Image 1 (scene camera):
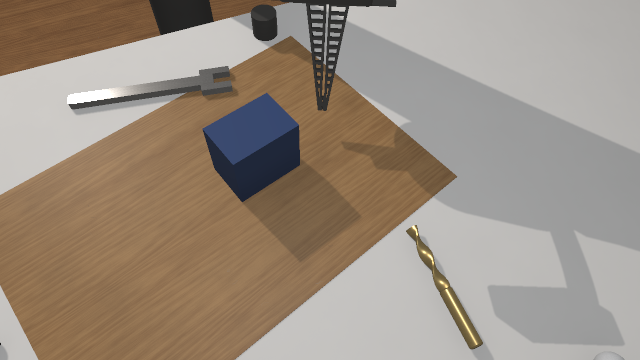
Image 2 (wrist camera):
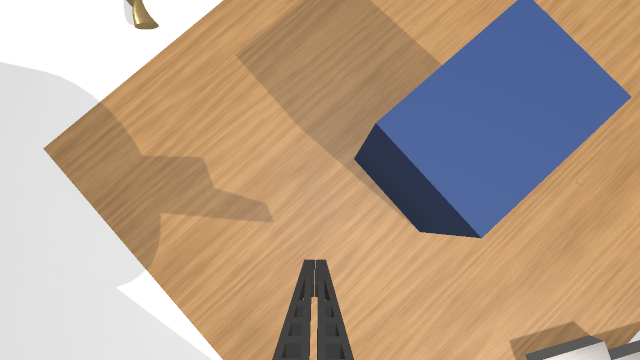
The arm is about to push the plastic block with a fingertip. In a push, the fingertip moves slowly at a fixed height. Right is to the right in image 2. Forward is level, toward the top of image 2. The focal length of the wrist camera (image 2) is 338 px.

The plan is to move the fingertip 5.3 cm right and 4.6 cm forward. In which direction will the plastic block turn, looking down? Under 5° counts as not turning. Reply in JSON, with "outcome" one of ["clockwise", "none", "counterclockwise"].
{"outcome": "none"}

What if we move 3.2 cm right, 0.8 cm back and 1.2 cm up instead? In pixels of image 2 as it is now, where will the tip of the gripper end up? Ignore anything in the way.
[398, 292]

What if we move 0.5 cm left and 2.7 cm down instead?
[304, 259]

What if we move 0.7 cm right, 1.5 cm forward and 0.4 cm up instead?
[333, 230]

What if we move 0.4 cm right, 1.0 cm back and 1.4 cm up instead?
[324, 299]
